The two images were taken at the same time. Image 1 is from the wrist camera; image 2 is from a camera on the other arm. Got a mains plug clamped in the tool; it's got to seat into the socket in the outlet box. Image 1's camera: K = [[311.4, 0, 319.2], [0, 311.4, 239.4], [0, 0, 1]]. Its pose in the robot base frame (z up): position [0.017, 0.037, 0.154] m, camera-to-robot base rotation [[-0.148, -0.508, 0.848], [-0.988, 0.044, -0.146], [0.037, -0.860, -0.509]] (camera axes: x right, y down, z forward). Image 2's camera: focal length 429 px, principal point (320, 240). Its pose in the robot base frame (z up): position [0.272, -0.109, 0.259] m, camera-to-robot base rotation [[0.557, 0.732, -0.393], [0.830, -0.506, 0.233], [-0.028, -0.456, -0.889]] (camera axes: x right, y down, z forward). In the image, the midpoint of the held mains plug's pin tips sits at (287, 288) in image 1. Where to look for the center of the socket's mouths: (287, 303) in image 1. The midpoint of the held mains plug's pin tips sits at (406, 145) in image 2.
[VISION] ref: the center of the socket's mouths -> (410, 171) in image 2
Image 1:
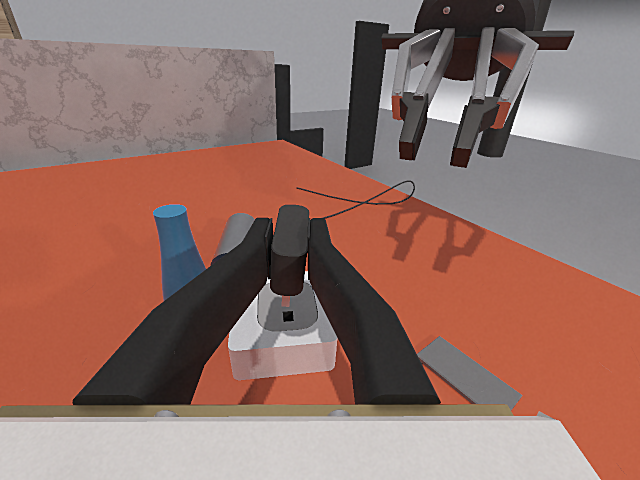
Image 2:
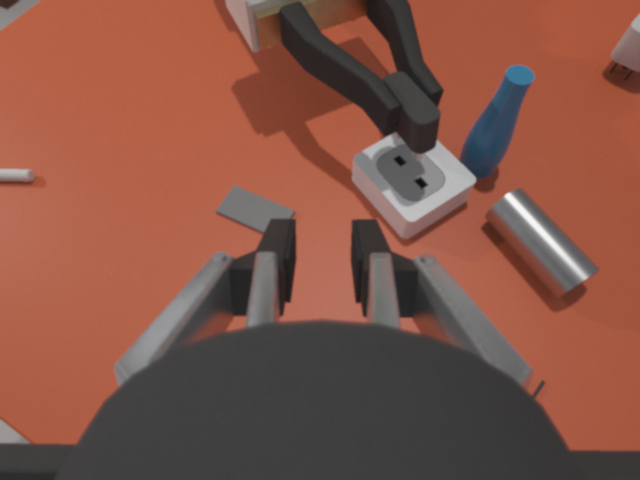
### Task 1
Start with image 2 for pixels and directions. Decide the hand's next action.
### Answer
Swing the mains plug's back end 6 degrees to the right, pivoting on its leading end. Twist it 8 degrees anticlockwise, as seen from its back end. Move the mains plug 6 mm to the right and 5 mm nearer to the camera. Then push it straight in.
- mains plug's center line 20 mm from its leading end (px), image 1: (289, 260)
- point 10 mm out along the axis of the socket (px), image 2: (412, 162)
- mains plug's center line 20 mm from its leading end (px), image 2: (408, 123)
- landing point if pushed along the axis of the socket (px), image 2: (402, 163)
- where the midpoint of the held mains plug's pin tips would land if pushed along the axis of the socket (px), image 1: (287, 312)
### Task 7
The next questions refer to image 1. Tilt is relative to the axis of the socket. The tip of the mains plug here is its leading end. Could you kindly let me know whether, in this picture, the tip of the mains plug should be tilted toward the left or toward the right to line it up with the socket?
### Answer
The tip should be tilted toward the right.
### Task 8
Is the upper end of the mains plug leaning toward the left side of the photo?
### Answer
No
